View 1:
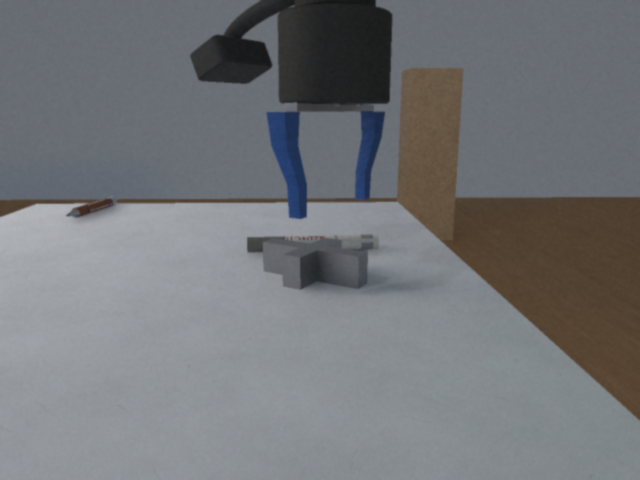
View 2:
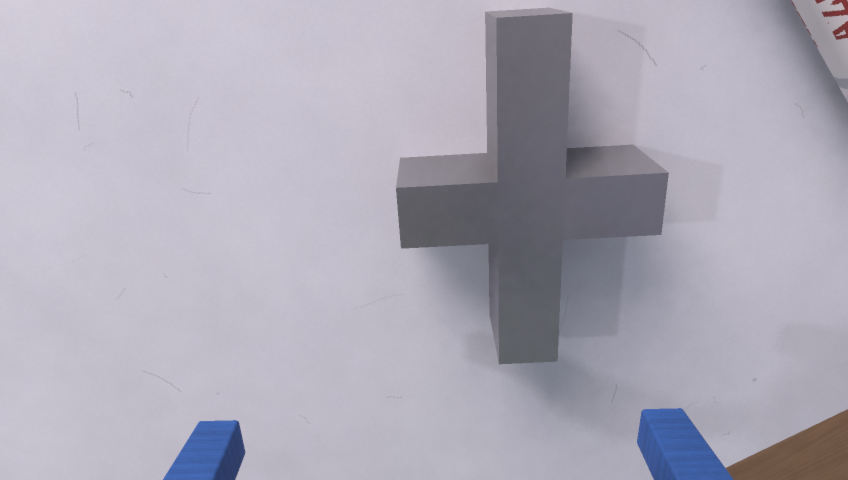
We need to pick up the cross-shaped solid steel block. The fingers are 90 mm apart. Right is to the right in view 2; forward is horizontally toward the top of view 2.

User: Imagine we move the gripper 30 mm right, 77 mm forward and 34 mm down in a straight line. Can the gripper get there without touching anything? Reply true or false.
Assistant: true
